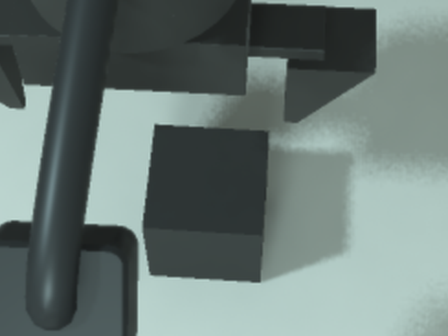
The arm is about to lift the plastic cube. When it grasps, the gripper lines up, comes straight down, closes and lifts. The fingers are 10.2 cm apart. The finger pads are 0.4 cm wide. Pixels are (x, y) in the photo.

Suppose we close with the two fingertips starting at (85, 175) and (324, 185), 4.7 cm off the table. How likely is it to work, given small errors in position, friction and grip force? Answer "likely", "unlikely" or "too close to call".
too close to call
